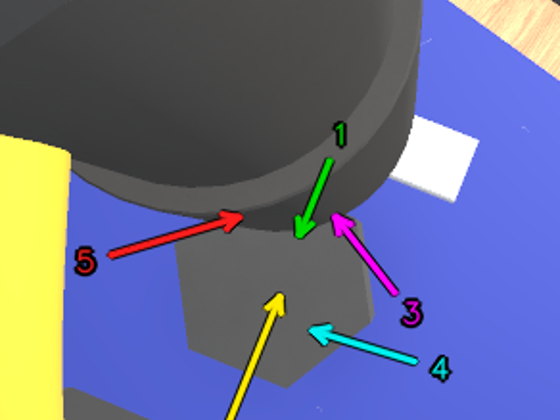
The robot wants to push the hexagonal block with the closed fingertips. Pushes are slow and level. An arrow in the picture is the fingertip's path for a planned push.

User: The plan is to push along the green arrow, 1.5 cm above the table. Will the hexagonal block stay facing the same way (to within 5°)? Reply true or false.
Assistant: true
